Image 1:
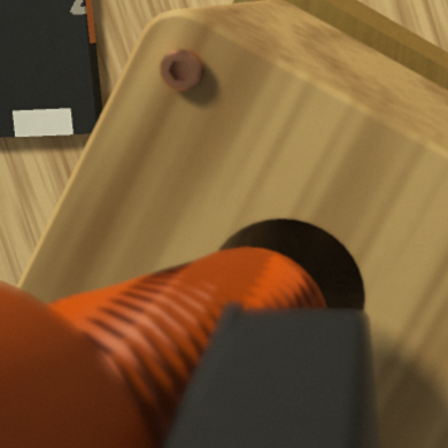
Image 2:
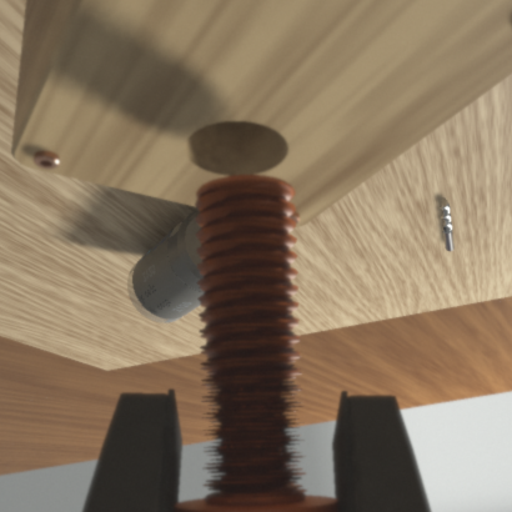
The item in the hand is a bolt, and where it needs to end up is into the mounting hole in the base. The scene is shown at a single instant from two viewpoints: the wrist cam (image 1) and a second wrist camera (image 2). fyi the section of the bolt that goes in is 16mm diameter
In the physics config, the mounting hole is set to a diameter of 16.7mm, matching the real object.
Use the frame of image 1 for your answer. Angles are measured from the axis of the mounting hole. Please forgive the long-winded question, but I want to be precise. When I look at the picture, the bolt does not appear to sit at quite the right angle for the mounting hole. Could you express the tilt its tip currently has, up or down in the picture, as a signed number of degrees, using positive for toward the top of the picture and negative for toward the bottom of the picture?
-10°
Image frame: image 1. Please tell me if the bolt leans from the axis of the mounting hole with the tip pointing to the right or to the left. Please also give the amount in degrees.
right, 2°
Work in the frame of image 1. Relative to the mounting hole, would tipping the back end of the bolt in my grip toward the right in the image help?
Yes
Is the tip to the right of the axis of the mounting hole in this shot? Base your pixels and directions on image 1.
no
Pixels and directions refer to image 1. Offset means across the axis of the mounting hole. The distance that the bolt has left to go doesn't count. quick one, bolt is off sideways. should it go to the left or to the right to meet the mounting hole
to the right
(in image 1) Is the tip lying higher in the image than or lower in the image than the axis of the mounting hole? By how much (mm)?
lower, 0.5 mm
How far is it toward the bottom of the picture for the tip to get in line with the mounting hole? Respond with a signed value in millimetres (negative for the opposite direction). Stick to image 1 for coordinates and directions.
-0.5
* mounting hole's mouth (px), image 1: (285, 295)
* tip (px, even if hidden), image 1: (251, 326)
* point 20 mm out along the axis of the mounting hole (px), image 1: (221, 375)
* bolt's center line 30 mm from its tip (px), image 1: (97, 414)
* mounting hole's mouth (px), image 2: (236, 150)
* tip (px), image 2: (244, 190)
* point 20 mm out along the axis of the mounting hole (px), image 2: (236, 265)
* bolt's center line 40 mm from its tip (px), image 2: (253, 445)
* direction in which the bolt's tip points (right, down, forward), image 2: [-0.03, -0.99, 0.11]
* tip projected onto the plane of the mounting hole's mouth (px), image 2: (244, 148)
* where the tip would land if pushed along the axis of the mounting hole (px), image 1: (272, 300)
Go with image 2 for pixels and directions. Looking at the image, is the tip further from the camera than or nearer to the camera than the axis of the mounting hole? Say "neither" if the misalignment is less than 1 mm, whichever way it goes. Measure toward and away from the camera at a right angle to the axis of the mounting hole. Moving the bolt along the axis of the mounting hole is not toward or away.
neither
